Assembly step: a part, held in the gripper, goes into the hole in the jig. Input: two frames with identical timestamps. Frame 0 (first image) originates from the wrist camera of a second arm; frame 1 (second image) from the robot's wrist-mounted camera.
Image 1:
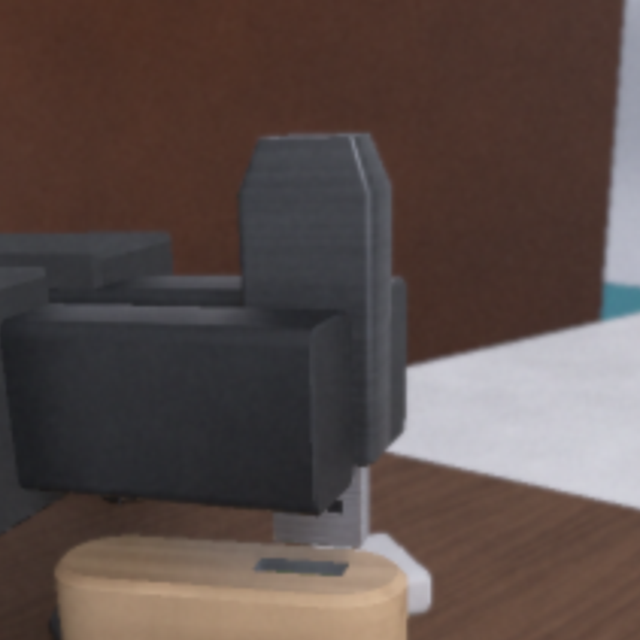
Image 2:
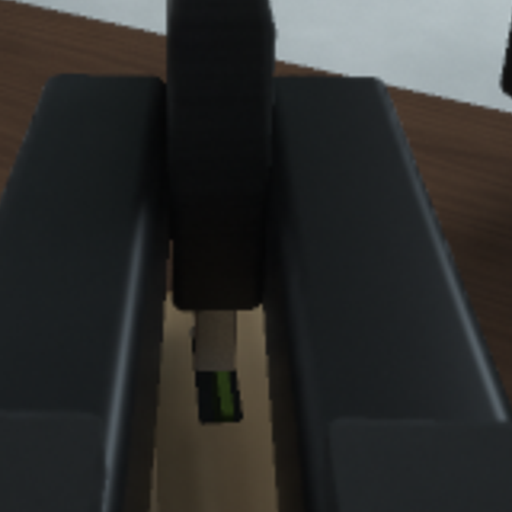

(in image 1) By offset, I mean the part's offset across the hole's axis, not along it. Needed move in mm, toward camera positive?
-0.7 mm

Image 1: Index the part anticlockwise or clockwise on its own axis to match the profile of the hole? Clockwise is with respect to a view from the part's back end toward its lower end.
anticlockwise

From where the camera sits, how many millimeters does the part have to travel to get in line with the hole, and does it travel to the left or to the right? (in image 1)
2.7 mm, to the left

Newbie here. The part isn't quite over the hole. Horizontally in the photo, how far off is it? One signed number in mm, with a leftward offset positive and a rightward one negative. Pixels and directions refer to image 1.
-2.7 mm

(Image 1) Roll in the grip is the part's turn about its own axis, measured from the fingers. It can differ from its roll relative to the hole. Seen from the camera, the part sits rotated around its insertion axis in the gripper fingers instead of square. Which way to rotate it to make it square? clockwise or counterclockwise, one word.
clockwise

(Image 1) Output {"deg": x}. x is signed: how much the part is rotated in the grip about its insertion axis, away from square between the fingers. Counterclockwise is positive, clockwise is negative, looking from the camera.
{"deg": 3}

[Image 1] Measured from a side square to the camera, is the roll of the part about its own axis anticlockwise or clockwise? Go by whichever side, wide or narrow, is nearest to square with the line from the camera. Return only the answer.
clockwise

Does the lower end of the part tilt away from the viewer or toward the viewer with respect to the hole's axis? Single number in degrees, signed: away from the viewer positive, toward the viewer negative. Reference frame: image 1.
0
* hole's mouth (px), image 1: (300, 566)
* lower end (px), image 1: (320, 539)
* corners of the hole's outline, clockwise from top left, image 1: (261, 557), (349, 562), (342, 577), (251, 570)
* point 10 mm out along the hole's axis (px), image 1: (298, 496)
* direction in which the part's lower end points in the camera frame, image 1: [0.04, 0.92, 0.40]
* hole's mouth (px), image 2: (215, 370)
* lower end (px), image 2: (212, 325)
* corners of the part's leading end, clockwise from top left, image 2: (192, 285), (227, 284), (235, 372), (195, 373)
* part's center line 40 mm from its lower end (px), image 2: (215, 33)
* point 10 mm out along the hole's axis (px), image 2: (215, 310)
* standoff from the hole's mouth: 4.1 mm
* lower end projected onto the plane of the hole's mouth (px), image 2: (212, 349)
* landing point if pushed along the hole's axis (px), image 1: (321, 568)
